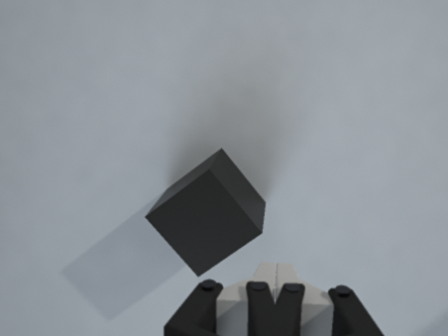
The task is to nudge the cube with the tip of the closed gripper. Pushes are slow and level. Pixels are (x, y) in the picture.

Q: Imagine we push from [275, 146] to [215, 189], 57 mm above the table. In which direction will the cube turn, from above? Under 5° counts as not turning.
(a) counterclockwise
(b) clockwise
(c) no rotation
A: a
